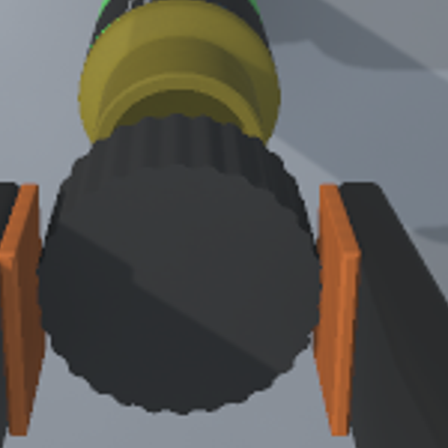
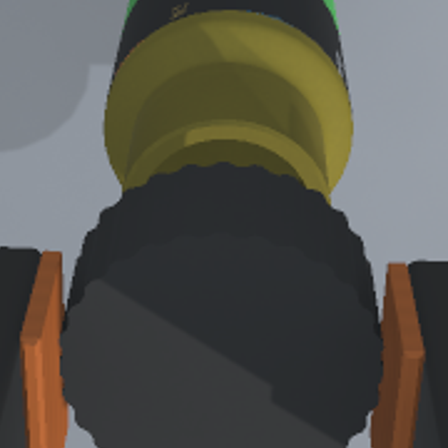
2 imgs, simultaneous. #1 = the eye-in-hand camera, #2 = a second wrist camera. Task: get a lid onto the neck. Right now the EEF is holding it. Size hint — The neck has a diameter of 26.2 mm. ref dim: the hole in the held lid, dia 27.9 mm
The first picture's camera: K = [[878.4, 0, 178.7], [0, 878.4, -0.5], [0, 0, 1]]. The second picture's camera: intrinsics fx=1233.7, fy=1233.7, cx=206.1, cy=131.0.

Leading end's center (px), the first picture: (179, 231)
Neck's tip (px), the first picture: (179, 156)
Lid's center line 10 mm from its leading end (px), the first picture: (179, 276)
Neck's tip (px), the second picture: (225, 215)
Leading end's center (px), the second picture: (222, 292)
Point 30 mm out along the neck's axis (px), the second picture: (220, 369)
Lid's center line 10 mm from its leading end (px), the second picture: (221, 348)
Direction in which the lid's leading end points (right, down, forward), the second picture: [0.03, -0.47, 0.88]
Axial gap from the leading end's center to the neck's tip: 18 mm
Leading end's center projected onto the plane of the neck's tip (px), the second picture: (225, 205)
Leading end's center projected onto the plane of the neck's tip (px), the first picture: (179, 165)

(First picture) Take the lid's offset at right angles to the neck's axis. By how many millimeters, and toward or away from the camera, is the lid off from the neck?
1 mm away from the camera.

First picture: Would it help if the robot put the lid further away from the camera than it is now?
No

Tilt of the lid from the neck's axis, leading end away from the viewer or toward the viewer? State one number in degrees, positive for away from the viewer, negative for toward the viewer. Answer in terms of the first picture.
0
